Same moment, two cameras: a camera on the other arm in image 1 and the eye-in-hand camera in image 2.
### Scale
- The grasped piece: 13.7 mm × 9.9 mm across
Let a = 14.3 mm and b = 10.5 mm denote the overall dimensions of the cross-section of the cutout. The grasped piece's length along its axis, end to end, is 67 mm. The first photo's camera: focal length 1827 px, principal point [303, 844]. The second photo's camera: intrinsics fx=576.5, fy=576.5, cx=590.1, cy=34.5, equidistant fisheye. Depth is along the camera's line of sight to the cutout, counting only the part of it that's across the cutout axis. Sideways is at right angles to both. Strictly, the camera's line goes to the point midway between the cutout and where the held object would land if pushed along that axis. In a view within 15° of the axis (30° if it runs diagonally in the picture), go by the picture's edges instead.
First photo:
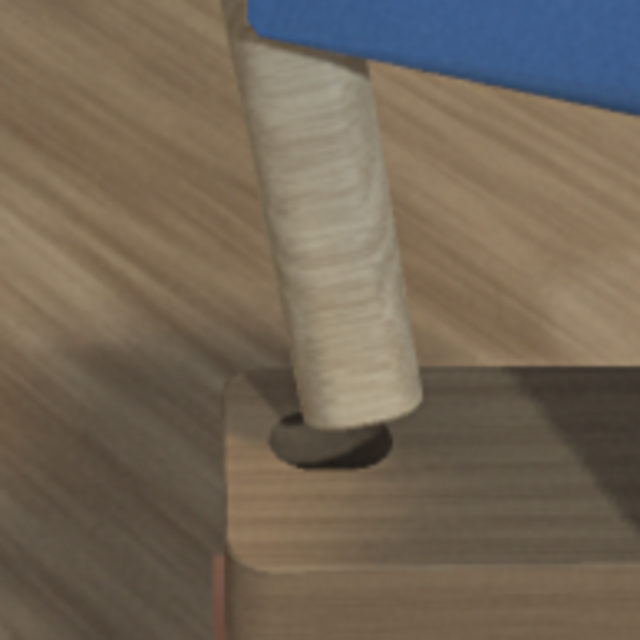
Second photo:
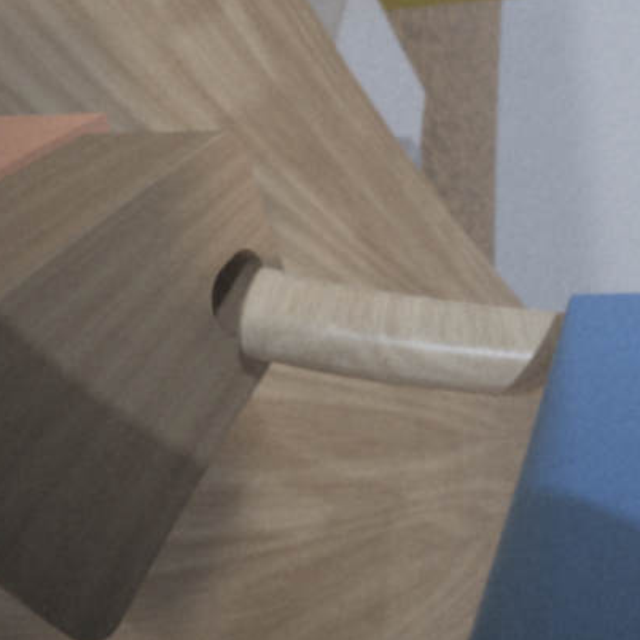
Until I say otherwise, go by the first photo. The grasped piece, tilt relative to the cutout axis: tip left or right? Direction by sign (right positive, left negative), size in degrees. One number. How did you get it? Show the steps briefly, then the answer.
Tip at [363, 412]
30 mm back along its center line: [314, 141]
If it were straight, that would be at [378, 175]
The difference has a component of 66.6 px left
At about 9.72 px/mm, that's 66.6 / 9.72 = 6.9 mm
Its back end leans asin(6.9 / 30) = 13° that way, so its tip points right
Answer: +13
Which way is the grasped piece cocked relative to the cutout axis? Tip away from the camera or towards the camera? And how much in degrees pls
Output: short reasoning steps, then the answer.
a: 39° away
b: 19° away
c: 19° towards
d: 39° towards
If it were straight, the grasped piece would be seen about 51° from end-on
It's seen about 70° from end-on
Its back end leans 70 - 51 = 19° away from the camera, so its tip points towards the camera
Answer: c
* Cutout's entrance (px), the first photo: [330, 440]
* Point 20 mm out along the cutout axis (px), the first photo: [337, 292]
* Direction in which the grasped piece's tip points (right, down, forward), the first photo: [0.19, 0.82, 0.54]
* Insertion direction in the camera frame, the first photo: [-0.02, 0.61, 0.79]
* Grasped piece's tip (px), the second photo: [251, 309]
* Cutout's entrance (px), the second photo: [240, 292]
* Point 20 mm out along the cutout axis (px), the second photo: [366, 301]
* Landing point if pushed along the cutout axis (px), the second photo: [228, 306]
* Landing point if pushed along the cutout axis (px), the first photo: [362, 440]
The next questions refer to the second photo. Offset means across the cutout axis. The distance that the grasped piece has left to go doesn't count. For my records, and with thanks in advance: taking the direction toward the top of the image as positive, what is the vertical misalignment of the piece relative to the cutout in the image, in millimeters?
-2.3 mm
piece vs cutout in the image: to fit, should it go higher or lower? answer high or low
high
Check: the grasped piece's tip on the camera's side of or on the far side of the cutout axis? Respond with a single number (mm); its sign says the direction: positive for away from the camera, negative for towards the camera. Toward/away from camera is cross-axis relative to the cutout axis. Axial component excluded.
-2.9
